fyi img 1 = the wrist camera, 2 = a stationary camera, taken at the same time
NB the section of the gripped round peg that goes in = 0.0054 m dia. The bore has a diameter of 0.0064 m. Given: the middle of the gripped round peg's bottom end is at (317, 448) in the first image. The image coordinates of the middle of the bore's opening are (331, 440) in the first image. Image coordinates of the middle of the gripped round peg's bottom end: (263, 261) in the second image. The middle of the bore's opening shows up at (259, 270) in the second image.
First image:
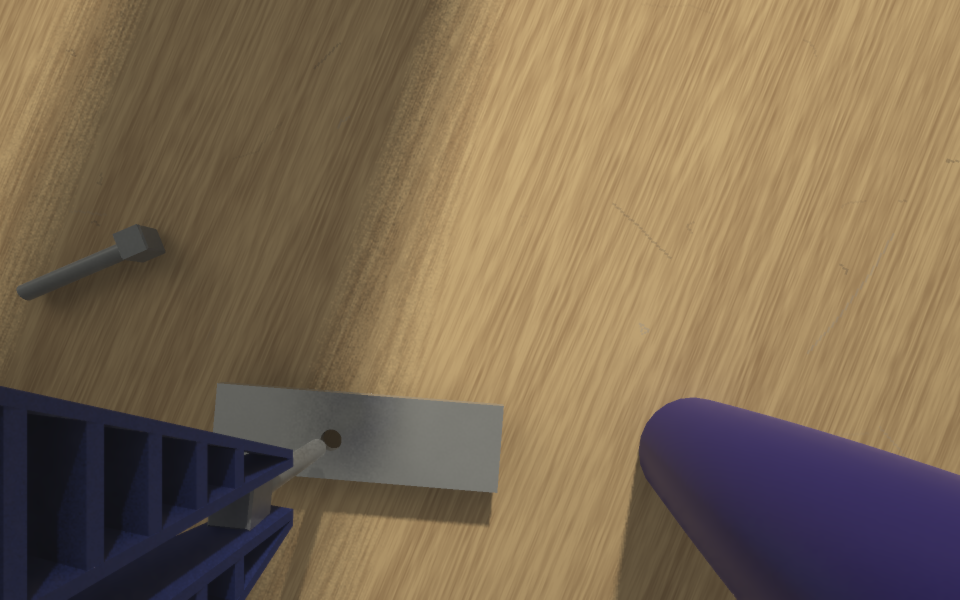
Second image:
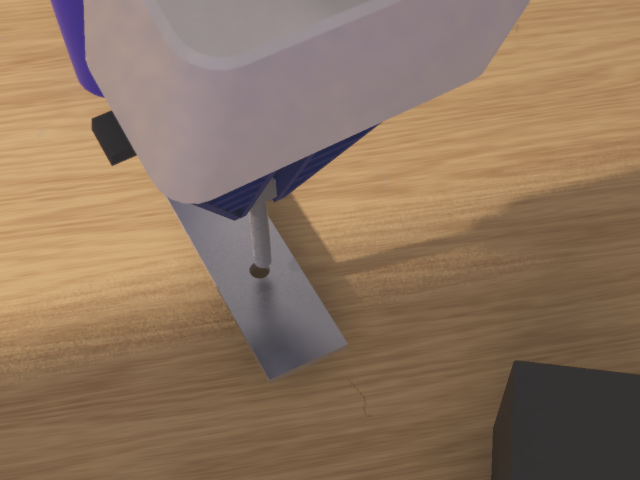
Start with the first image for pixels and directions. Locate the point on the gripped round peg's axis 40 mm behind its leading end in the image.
(241, 499)
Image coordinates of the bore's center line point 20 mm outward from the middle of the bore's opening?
(305, 461)
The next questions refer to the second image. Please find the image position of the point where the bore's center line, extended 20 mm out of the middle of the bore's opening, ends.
(256, 231)
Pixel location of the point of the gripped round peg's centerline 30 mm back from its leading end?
(257, 203)
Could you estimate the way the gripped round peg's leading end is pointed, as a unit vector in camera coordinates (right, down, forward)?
[0.01, 0.55, 0.83]
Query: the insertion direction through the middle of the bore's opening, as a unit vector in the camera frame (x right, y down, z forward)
[0.00, 0.59, 0.81]
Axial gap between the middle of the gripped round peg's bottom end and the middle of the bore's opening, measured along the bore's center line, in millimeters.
7 mm
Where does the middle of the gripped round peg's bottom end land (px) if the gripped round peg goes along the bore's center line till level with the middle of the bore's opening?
(264, 273)
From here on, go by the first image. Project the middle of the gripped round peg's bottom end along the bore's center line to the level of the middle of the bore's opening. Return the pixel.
(325, 441)
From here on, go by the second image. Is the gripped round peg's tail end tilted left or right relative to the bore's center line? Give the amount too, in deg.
left, 1°
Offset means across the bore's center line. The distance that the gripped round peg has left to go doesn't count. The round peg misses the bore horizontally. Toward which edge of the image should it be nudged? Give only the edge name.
left
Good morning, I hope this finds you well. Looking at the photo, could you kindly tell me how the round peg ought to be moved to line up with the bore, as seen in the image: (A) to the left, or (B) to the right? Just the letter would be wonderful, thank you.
A
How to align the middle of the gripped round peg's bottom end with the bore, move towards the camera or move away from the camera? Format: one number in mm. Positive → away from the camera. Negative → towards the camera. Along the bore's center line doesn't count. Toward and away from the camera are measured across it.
1
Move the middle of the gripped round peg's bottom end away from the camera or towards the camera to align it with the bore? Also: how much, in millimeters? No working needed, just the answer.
away, 1 mm
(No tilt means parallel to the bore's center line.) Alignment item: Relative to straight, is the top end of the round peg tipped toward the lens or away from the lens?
The top end is tipped 2° toward the lens.
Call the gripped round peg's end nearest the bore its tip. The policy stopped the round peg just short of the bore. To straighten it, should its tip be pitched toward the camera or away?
Its tip should be pitched toward the camera.
